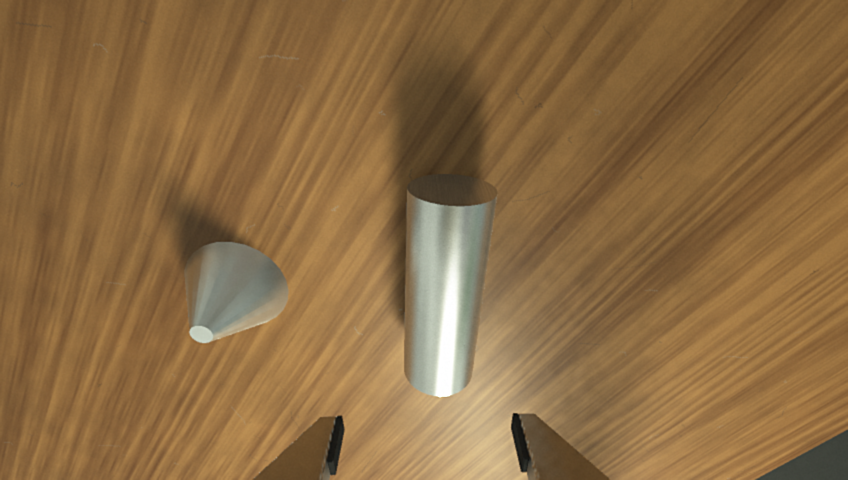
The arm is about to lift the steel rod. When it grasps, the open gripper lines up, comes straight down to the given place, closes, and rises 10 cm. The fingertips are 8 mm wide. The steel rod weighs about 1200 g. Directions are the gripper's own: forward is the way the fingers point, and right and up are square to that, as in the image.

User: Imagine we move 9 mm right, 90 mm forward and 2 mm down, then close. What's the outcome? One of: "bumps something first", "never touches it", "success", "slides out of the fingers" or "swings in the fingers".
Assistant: success

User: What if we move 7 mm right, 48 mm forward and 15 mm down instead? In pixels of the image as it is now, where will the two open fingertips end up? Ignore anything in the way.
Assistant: (380, 351) and (501, 349)

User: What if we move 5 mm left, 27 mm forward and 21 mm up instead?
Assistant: (337, 323) and (489, 321)

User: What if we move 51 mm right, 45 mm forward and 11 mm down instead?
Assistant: (472, 348) and (597, 346)

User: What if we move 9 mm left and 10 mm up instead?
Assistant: (314, 403) and (487, 400)
